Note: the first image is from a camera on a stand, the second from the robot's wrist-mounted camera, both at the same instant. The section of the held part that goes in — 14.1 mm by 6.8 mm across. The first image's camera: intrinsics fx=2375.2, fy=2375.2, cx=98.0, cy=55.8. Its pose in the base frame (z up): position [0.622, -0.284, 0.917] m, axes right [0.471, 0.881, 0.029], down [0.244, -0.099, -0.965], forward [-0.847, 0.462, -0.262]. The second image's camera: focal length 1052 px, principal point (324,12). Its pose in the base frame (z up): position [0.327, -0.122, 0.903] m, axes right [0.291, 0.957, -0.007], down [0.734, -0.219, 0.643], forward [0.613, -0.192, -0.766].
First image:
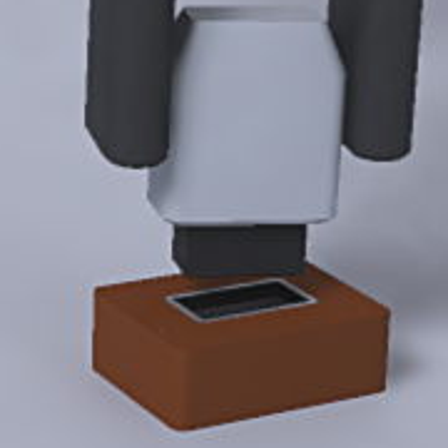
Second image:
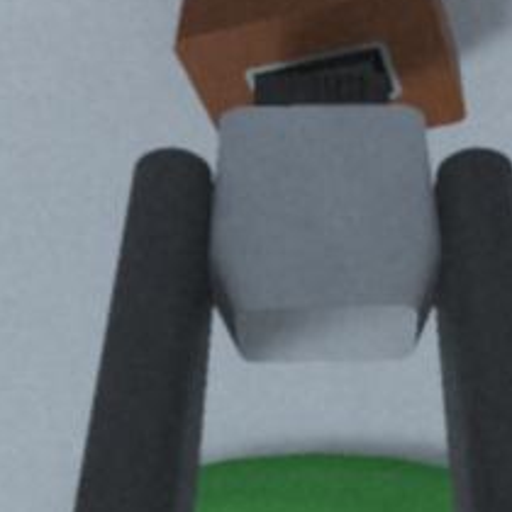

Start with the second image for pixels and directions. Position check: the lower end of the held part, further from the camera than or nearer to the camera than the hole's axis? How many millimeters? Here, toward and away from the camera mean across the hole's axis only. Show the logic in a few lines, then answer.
The second image: tip at (321,95), hole at (323,83)
The first image: tip at (237,267), hole at (241,300)
Let g be the gap along the axis, d the offset away from the second image's camera, and s the offset to the right in the second image
s ≈ -0.3 mm
In the second image it looks 1.4 mm out along the axis: 0.69 g + 0.72 d = 1.4
In the first image it looks 3.7 mm out along the axis: 0.93 g - 0.34 d + 0.09 s = 3.7
Solving: g = 3.5 mm, d = -1.4 mm
Final answer: Nearer, 1.4 mm

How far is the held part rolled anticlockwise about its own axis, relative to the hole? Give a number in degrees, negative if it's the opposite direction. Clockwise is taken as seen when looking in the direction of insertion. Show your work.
Across its tip, its midline runs from (255,96) to (386,95)
Matched to the hole, that would run from (259,110) to (384,81)
So it's rolled about 17° clockwise
Final answer: -17
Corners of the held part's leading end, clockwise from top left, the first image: (171,259), (288,257), (304,276), (184,278)
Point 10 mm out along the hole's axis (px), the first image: (245,217)
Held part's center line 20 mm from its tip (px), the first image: (248,100)
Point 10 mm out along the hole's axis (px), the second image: (323,149)
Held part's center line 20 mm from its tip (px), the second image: (324,242)
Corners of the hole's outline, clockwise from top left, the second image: (251,73), (378,45), (395,92), (272,117)
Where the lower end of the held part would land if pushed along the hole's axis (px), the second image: (321,73)
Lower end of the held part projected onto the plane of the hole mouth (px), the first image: (235,295)

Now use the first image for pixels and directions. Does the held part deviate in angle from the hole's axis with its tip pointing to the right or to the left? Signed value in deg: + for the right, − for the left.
-1

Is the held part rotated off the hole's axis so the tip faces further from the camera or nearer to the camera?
Nearer

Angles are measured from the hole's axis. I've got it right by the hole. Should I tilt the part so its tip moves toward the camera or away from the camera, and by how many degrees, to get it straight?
Tip away from the camera, 2°
